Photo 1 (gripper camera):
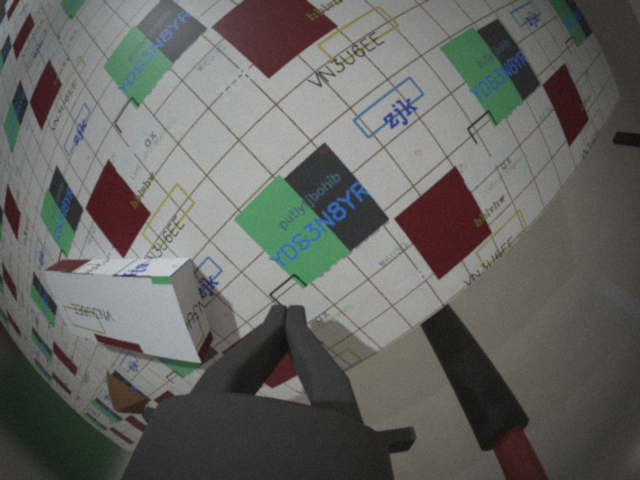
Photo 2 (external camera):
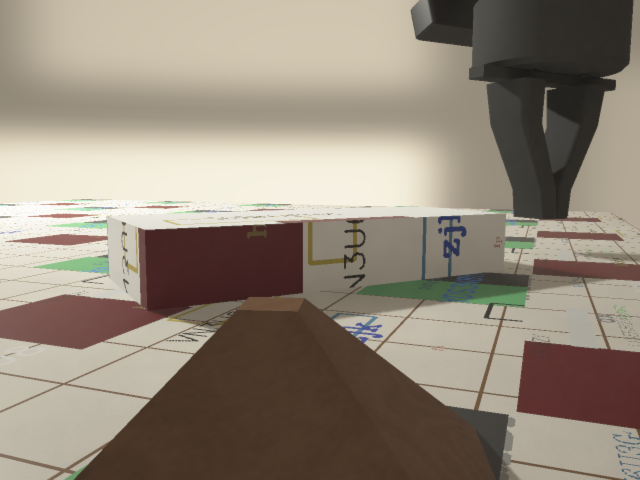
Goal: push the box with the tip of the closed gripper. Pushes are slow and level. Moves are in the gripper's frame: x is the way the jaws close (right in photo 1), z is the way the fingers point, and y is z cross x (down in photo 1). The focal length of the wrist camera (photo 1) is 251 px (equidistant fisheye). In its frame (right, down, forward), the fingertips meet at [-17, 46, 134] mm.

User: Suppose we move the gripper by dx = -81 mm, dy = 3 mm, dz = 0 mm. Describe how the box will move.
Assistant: It slides along with almost no turn.
